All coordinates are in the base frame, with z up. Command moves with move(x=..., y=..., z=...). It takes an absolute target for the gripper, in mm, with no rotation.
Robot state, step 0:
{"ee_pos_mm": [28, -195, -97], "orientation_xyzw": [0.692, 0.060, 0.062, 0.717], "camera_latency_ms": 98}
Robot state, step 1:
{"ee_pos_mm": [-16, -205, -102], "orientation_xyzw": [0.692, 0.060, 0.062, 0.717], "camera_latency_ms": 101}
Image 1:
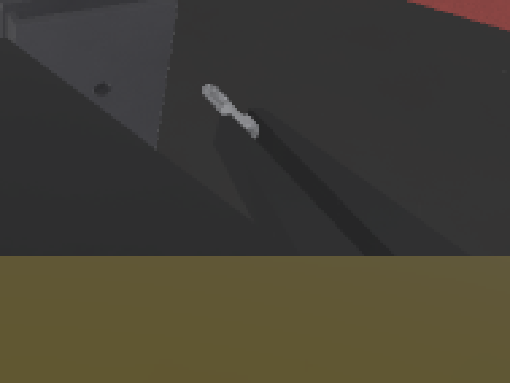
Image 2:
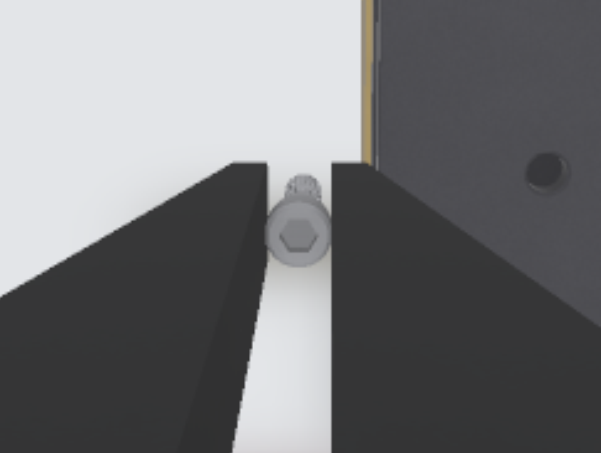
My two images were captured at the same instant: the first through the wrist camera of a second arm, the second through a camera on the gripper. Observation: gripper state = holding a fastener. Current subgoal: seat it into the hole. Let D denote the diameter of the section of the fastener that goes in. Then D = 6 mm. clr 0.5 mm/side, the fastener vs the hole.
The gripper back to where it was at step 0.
move(x=28, y=-195, z=-97)
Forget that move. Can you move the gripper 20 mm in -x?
move(x=-36, y=-205, z=-102)
